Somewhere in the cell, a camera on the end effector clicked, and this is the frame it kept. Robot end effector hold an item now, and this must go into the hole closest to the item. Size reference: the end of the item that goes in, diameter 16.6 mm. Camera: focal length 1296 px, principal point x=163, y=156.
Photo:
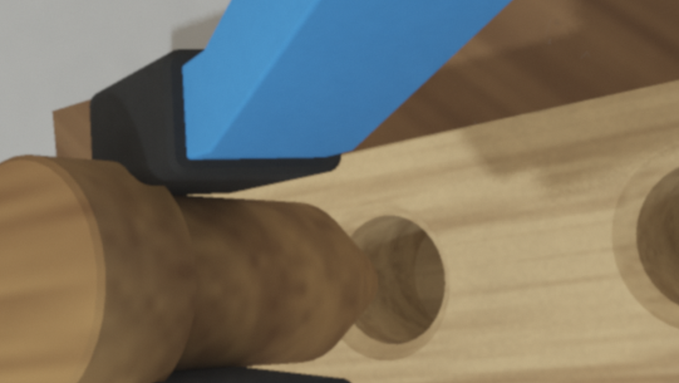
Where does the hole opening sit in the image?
x=381, y=280
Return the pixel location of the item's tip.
x=354, y=281
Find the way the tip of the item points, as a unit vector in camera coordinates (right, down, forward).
[0.72, 0.06, 0.69]
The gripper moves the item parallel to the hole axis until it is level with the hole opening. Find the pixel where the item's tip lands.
x=473, y=274
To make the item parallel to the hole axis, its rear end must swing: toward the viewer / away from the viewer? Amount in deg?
1.4° toward
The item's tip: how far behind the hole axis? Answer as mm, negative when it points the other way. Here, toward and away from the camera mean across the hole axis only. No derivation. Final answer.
-14
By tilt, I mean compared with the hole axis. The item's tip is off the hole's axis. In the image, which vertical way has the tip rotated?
Down
